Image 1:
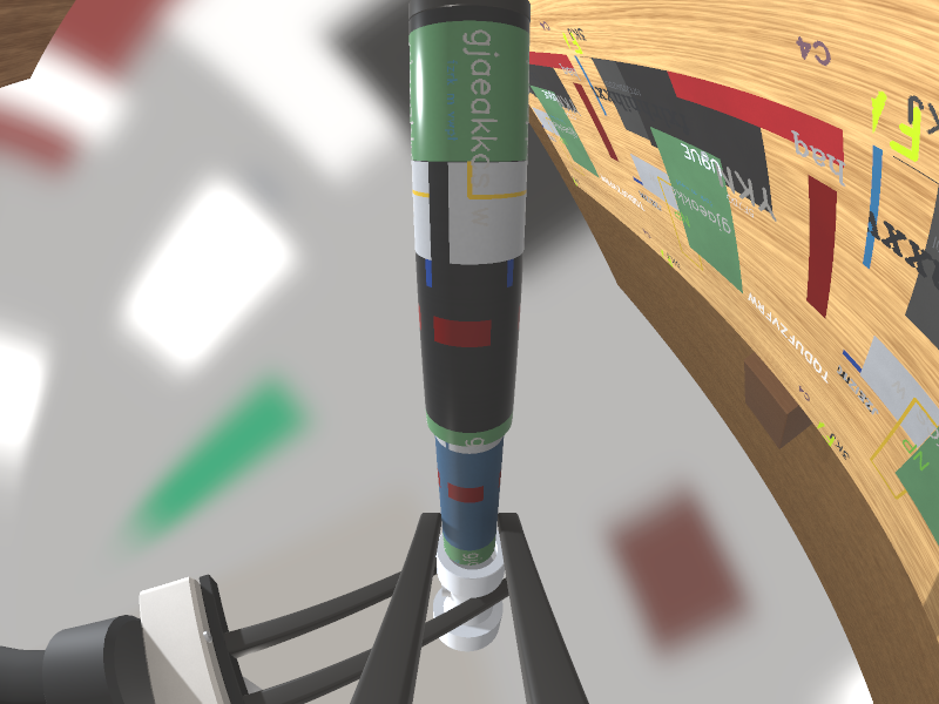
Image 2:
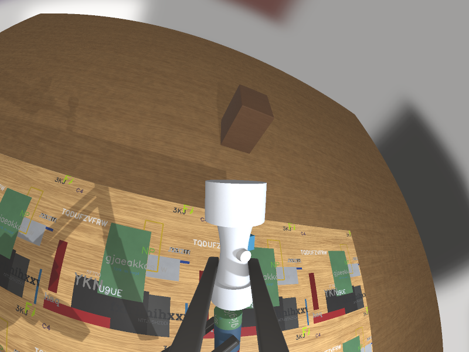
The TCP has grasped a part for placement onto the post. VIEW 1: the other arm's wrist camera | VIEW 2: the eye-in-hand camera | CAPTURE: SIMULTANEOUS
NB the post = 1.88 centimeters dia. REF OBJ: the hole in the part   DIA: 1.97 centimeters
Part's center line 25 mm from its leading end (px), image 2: (233, 265)
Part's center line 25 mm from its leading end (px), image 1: (470, 578)
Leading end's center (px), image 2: (232, 298)
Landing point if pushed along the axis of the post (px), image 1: (472, 536)
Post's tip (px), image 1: (469, 543)
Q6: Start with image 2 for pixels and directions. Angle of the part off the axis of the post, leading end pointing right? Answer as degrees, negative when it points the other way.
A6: 0
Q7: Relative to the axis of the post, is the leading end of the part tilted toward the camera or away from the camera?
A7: Away
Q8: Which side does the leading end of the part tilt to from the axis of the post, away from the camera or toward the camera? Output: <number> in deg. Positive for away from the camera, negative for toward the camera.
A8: 2
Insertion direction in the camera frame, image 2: [-0.04, 1.00, -0.01]
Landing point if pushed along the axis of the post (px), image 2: (231, 308)
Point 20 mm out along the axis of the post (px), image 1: (469, 569)
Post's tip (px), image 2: (228, 310)
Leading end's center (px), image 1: (472, 548)
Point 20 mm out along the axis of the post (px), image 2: (228, 285)
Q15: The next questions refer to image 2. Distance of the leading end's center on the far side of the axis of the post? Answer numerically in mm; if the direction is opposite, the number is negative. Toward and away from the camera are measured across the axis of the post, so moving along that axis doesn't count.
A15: 2.7
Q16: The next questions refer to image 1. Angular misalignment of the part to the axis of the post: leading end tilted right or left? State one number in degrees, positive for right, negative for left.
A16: 2
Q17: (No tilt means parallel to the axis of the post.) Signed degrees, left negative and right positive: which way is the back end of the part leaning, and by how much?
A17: -2°
